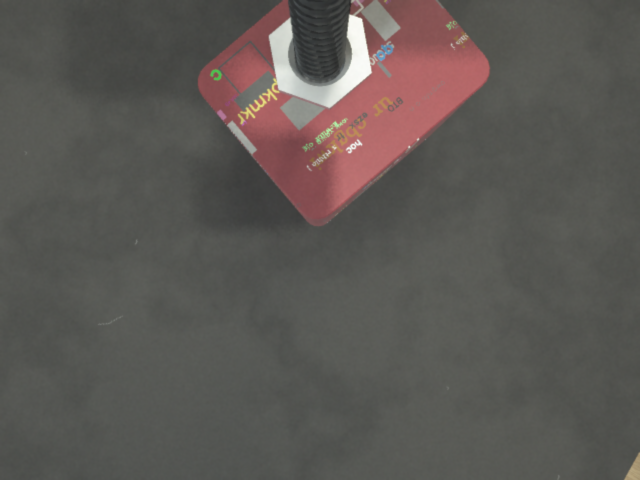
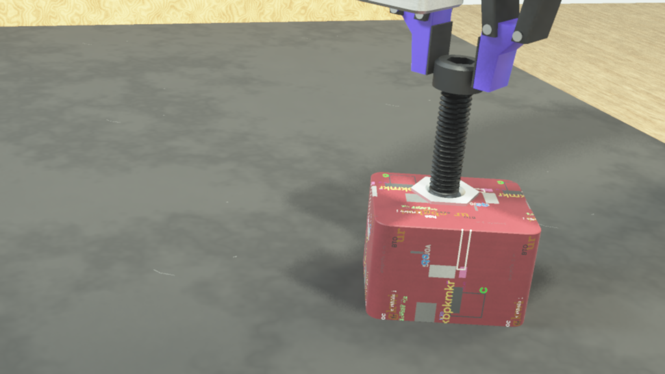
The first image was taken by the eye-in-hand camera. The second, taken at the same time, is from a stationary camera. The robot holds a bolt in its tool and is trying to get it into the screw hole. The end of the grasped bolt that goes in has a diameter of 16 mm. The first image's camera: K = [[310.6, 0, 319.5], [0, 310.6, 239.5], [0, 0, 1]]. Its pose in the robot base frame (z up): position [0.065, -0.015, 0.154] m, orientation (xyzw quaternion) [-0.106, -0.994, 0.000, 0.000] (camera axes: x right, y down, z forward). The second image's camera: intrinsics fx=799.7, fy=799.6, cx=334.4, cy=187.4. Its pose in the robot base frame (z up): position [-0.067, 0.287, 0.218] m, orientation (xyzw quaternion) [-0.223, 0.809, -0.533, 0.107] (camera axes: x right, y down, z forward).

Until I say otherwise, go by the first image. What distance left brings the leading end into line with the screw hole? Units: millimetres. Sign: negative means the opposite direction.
-0.1
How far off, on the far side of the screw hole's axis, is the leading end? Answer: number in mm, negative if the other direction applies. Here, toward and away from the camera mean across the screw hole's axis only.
-1.2
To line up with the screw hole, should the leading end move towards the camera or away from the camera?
Away
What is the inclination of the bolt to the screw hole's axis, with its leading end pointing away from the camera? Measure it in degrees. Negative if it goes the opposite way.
0
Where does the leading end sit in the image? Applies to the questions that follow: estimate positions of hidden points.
[319, 57]
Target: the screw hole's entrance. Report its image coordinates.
[320, 54]
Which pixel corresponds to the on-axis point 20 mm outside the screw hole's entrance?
[320, 7]
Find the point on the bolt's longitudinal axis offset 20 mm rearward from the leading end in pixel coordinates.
[319, 11]
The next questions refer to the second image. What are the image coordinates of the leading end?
[443, 189]
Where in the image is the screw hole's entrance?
[445, 189]
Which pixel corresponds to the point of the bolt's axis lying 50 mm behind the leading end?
[456, 96]
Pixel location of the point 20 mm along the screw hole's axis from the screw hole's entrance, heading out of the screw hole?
[450, 153]
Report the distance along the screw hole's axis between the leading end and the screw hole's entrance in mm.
0.2 mm
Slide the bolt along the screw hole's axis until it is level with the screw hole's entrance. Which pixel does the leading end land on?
[443, 190]
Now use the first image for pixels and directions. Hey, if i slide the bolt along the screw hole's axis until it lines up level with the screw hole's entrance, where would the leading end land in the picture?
[319, 57]
